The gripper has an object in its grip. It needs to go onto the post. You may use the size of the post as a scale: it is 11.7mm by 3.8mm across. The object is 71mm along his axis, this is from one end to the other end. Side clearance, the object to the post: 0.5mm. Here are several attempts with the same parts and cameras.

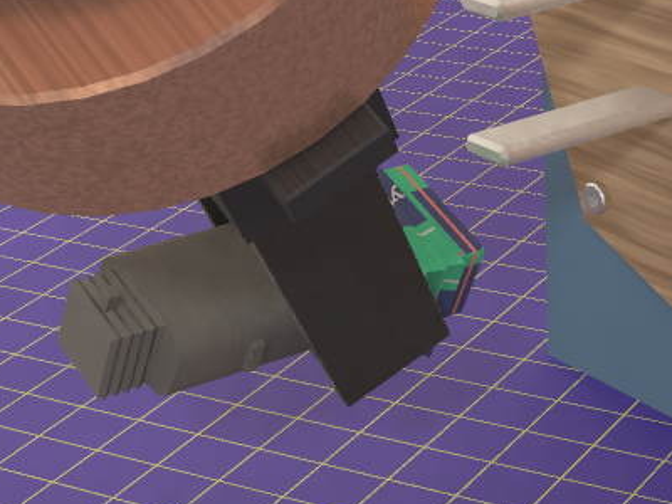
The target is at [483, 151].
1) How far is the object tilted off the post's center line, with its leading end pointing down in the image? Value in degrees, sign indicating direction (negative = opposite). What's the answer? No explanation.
1
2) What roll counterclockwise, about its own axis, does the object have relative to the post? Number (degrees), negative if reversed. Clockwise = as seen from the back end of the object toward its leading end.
-25
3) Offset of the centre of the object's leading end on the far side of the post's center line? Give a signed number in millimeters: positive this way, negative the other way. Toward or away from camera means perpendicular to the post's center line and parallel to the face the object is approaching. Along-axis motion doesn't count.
8.0
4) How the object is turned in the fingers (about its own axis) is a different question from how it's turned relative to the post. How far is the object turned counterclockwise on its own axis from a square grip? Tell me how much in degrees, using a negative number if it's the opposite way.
0
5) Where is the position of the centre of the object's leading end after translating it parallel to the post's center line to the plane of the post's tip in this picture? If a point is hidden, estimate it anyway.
[478, 223]

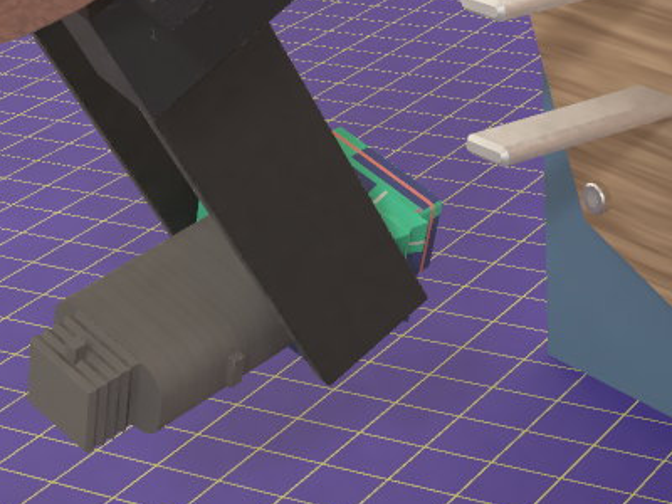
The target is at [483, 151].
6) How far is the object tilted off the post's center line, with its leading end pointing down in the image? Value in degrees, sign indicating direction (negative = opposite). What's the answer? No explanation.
-12
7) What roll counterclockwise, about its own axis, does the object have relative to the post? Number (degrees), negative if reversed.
-23
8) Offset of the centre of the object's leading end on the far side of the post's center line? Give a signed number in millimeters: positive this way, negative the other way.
-4.5
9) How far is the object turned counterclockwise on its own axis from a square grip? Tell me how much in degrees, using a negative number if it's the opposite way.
-13
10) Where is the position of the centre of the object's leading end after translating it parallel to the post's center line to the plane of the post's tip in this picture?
[502, 161]

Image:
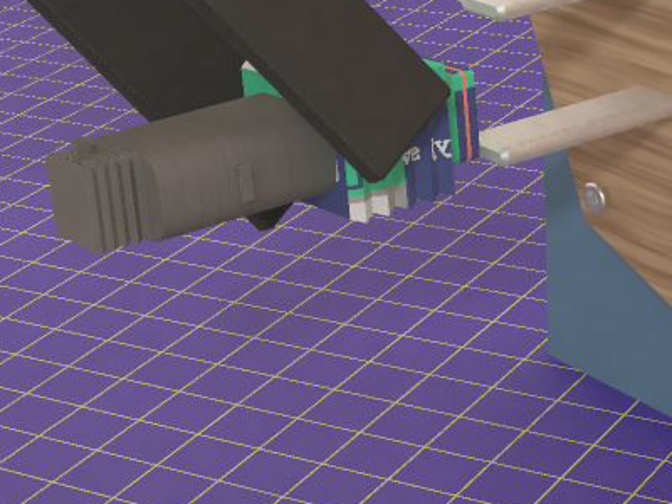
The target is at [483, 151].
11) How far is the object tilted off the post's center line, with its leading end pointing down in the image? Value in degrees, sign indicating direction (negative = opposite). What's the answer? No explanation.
0
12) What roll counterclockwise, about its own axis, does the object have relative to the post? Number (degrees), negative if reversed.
4
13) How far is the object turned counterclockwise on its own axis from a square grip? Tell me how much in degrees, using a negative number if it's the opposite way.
-24
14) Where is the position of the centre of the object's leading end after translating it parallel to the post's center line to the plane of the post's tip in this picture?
[467, 93]

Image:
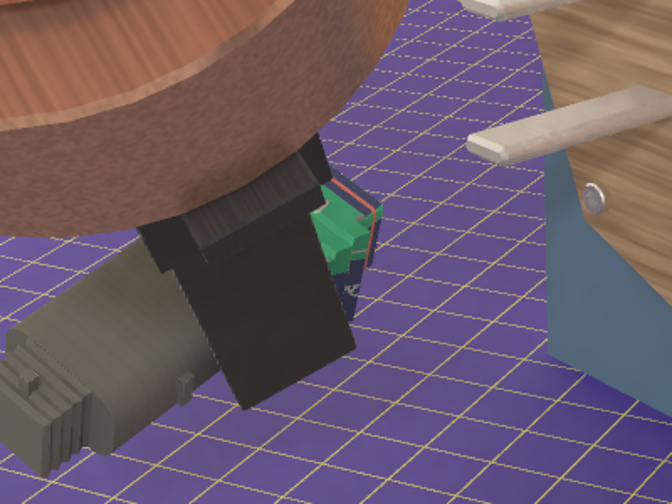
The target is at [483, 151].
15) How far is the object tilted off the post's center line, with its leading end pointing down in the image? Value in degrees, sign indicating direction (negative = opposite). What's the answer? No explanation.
-16
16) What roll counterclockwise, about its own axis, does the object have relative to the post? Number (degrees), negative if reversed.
-26
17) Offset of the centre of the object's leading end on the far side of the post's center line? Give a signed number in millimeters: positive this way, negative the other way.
3.5
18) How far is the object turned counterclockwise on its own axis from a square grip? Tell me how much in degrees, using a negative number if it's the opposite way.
6
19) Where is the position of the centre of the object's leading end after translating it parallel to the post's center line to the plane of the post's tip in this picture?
[472, 153]

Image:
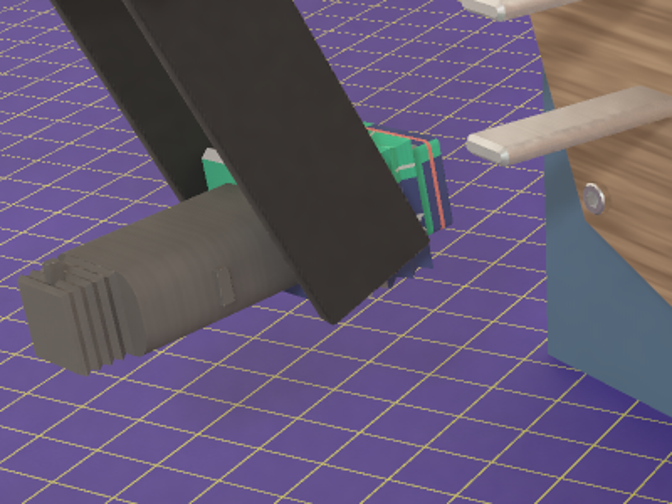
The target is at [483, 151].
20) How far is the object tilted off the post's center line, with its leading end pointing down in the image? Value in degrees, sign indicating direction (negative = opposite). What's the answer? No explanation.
-6
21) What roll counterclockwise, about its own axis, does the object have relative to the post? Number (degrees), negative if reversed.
5
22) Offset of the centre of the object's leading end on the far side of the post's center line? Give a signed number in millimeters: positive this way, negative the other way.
-1.7
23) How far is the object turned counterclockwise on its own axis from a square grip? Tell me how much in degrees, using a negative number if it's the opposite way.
5
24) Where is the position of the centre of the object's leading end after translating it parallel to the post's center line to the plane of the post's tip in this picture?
[487, 145]

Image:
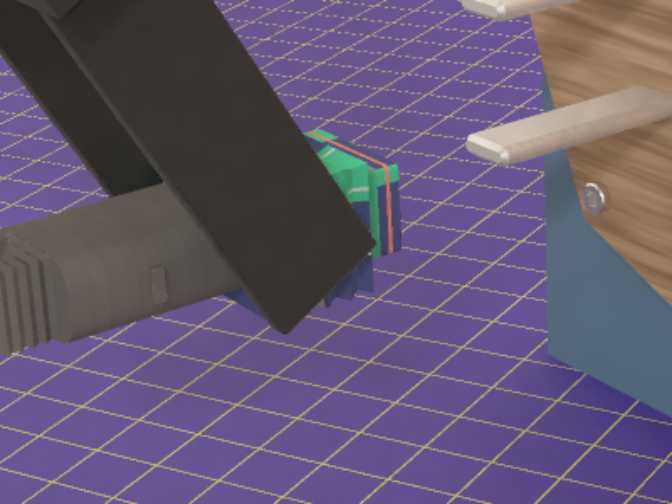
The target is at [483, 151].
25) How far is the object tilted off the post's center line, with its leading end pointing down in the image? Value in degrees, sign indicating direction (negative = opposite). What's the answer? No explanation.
0
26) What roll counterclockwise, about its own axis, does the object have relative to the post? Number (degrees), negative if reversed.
0
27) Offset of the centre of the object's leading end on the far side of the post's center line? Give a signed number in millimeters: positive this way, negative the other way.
0.0
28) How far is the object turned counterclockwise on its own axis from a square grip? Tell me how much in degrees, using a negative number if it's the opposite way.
0
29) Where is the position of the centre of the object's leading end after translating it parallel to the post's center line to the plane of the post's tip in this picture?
[483, 151]

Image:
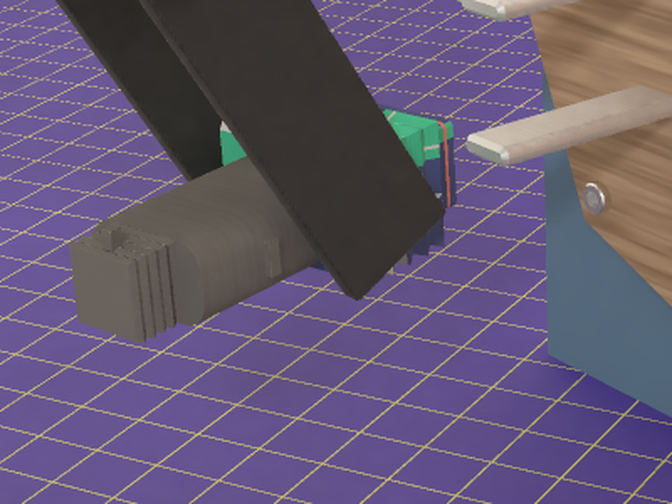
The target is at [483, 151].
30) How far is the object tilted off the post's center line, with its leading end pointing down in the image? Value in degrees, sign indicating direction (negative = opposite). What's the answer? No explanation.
-7
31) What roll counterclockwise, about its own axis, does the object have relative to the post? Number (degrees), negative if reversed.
0
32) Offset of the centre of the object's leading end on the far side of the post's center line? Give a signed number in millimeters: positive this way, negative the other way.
6.8
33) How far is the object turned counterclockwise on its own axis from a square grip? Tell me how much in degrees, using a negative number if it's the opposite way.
0
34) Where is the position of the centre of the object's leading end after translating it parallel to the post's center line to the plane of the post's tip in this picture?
[455, 134]
